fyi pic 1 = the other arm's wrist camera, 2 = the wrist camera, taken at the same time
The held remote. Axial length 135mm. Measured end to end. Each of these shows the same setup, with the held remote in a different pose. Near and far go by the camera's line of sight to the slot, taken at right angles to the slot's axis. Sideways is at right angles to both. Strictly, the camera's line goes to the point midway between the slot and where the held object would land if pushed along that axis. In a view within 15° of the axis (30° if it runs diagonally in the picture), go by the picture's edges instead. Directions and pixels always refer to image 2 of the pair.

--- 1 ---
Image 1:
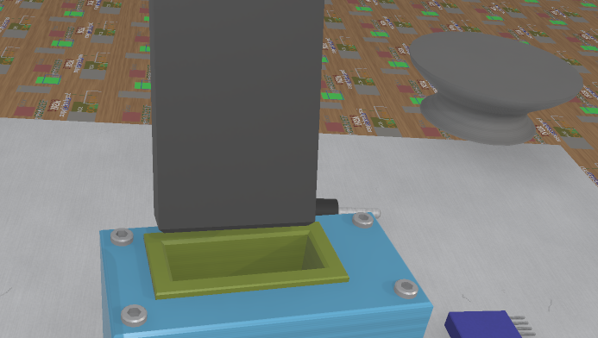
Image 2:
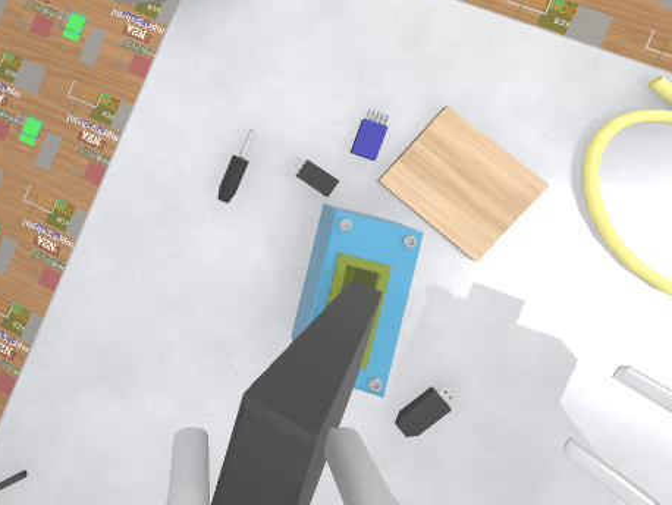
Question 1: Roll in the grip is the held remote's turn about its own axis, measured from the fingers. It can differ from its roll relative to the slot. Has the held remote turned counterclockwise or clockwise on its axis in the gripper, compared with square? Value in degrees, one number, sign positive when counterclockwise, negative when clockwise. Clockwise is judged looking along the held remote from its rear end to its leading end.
-18.2

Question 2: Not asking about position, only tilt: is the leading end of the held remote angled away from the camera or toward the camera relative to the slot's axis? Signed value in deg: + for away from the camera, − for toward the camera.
14.3

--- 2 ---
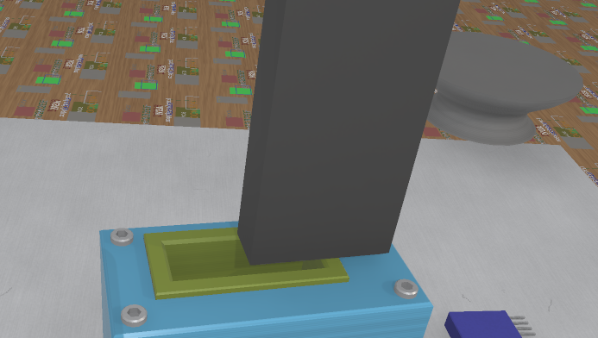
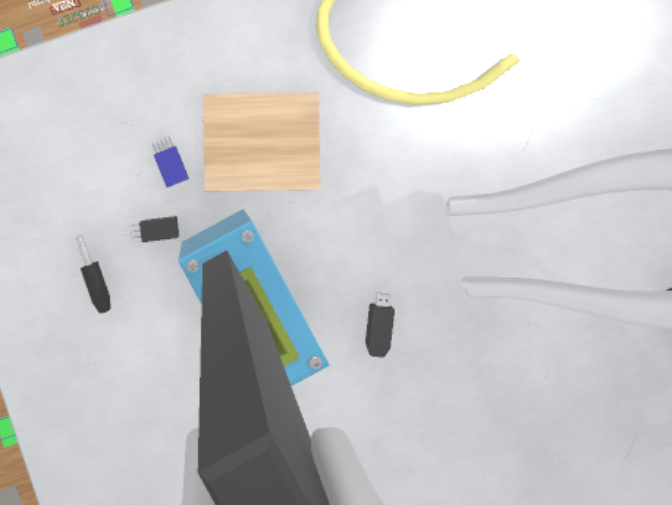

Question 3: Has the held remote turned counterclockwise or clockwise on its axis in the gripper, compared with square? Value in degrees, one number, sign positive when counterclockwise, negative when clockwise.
29.3

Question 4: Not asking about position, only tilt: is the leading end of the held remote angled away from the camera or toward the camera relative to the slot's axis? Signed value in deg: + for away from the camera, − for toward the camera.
0.5

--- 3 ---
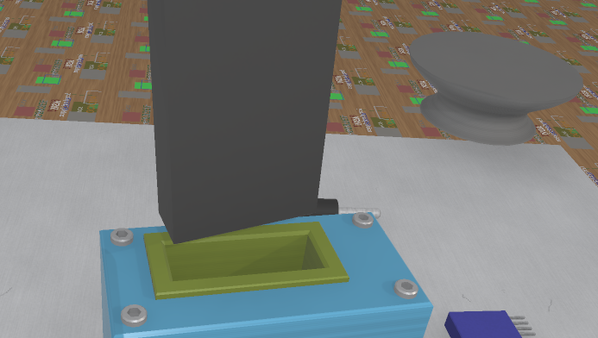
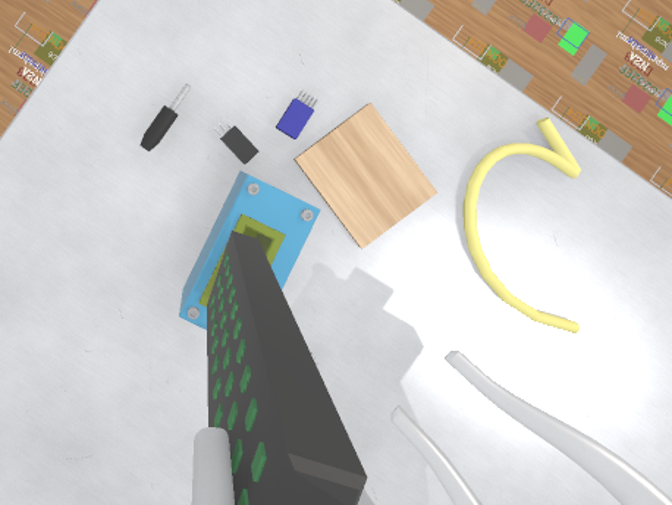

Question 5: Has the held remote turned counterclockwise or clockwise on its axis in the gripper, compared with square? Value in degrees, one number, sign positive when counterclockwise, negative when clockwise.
-17.9

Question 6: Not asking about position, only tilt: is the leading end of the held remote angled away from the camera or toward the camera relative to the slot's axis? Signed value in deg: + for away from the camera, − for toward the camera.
-4.1

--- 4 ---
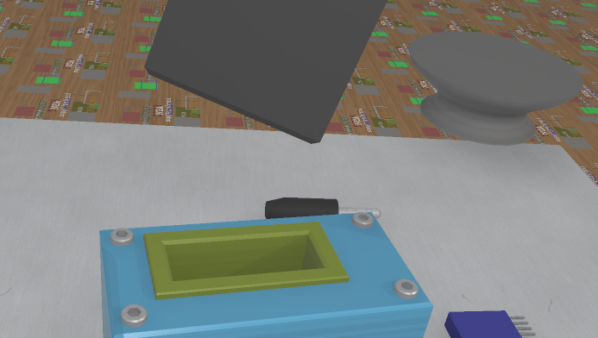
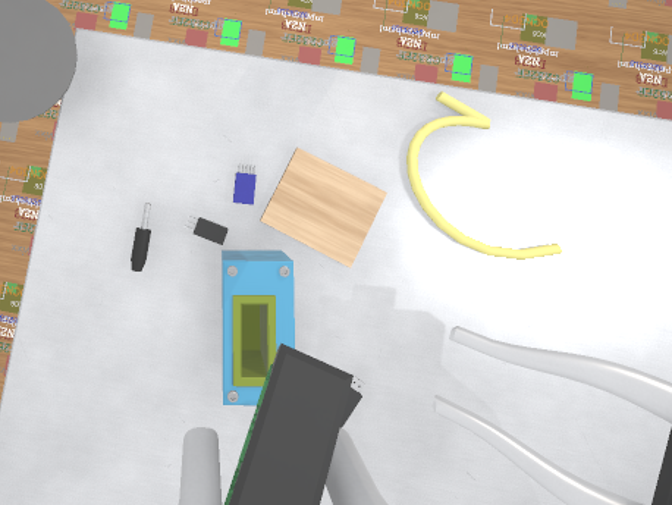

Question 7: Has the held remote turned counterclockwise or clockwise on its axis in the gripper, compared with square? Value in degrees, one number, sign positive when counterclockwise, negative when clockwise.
-23.3

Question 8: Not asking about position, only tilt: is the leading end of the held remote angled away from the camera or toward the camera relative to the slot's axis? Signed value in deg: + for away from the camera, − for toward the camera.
21.0

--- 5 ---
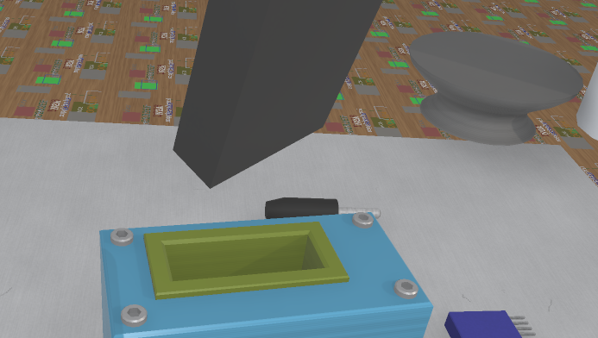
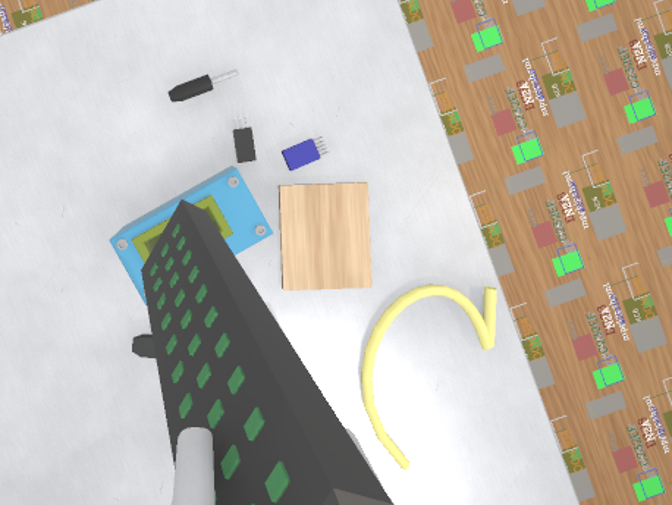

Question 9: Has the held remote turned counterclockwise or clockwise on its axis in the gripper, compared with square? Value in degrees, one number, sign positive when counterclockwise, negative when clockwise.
-30.3

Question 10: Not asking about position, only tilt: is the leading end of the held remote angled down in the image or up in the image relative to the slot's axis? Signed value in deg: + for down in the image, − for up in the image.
-13.3

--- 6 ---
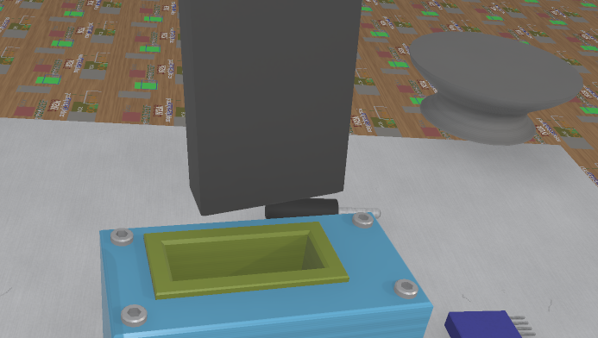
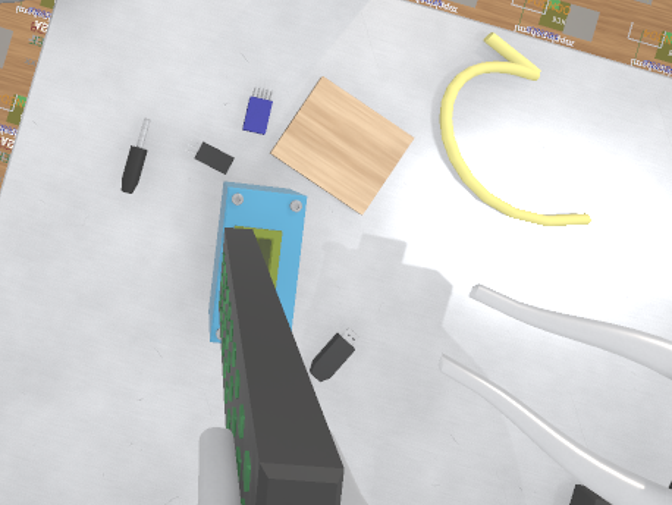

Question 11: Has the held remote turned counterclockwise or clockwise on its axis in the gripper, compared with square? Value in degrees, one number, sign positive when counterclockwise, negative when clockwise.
-3.9

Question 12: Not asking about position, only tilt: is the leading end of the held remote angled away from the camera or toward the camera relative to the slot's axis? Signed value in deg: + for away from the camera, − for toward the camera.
-5.1
